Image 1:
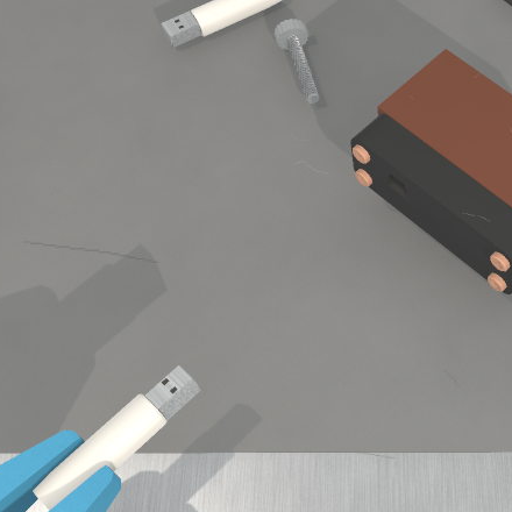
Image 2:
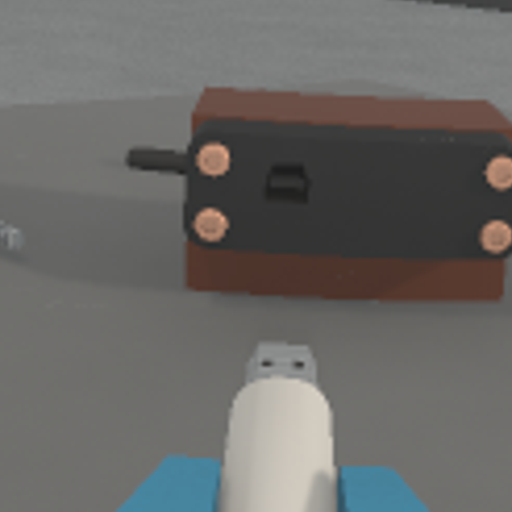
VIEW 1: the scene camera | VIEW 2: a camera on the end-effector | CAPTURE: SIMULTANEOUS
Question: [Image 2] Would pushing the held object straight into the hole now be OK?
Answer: Yes. It's lined up and straight, so slide it straight in.
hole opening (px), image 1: (397, 186)
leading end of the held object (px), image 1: (188, 376)
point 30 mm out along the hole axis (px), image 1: (328, 248)
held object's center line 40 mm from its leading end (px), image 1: (67, 485)
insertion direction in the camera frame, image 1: [0.65, -0.63, 0.42]
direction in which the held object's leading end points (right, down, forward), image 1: [0.66, -0.62, 0.42]
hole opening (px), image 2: (287, 183)
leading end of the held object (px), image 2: (282, 370)
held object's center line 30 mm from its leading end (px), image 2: (277, 507)
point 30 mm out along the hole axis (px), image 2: (286, 230)
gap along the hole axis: 83.8 mm
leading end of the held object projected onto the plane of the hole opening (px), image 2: (287, 183)
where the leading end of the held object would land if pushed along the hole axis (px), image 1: (397, 186)

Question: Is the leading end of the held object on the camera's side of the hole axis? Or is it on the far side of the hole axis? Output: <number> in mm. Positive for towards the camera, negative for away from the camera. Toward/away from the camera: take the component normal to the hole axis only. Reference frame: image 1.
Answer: -0.1
